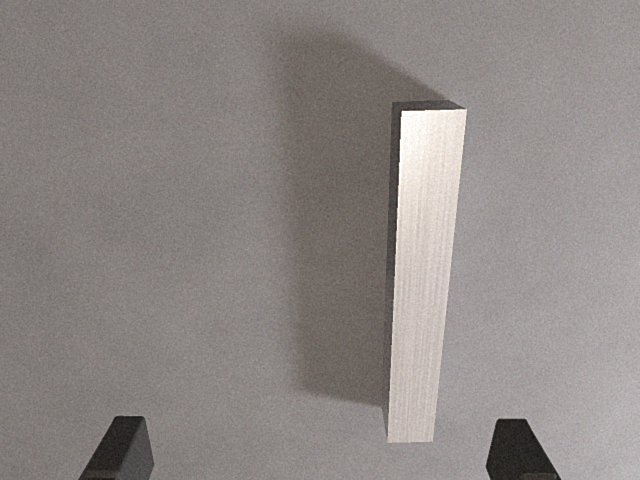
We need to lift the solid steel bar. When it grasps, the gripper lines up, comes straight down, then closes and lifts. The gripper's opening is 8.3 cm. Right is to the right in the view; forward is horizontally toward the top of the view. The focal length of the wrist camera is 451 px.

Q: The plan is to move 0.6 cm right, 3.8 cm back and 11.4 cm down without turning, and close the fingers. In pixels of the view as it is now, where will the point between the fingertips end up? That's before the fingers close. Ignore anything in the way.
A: (330, 310)

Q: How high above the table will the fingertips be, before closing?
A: 0.8 cm

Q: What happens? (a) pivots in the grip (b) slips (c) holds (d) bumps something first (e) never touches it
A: d

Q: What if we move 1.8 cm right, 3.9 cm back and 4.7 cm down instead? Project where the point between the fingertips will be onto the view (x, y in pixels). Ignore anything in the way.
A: (368, 411)

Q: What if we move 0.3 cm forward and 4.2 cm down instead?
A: (320, 329)
